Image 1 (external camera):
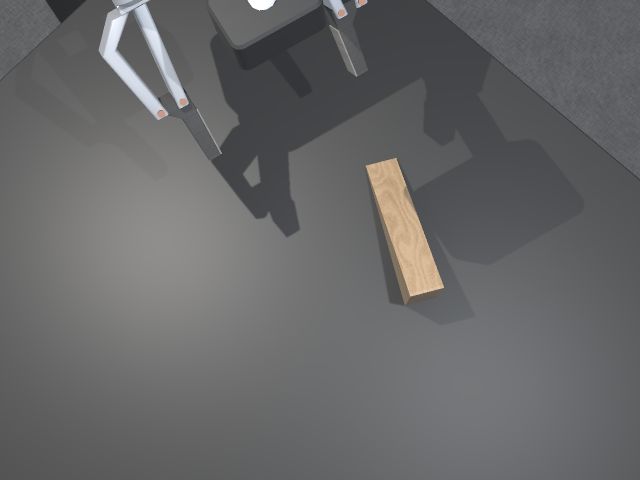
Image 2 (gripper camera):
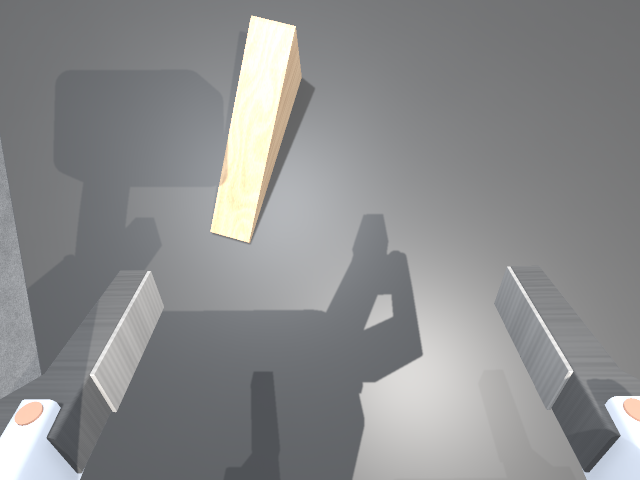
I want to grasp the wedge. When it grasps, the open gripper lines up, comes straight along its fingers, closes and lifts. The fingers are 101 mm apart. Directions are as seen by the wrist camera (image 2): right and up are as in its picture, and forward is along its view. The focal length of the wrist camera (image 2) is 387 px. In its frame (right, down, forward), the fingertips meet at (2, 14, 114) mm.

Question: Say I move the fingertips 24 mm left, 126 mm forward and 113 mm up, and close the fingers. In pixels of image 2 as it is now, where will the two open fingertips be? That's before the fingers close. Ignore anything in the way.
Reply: (204, 82) and (366, 79)

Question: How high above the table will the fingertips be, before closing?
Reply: 10 mm

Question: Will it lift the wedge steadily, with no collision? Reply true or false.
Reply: true
